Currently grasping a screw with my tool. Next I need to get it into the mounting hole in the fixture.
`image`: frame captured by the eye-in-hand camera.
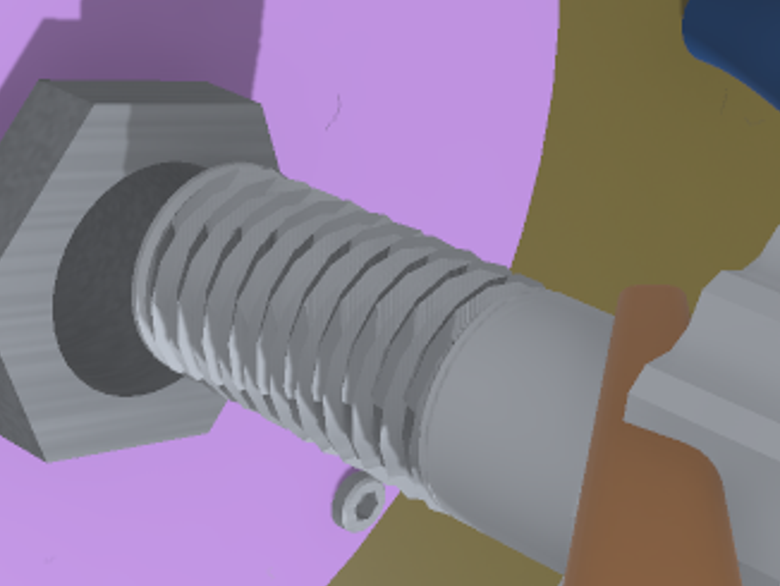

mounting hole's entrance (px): (155, 281)
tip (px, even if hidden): (216, 266)
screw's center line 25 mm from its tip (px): (426, 366)
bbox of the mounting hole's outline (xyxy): [52, 162, 249, 396]
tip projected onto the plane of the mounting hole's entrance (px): (205, 261)
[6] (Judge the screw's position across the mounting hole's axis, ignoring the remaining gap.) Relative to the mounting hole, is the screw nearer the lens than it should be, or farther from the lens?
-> Farther
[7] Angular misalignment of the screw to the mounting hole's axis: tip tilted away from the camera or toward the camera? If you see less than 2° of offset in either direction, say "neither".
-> neither
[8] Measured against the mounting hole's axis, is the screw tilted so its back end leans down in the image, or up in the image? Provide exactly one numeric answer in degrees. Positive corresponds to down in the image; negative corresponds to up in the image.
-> 0
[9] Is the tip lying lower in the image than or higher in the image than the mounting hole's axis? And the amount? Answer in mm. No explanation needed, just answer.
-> higher, 3.4 mm
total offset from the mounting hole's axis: 5.5 mm
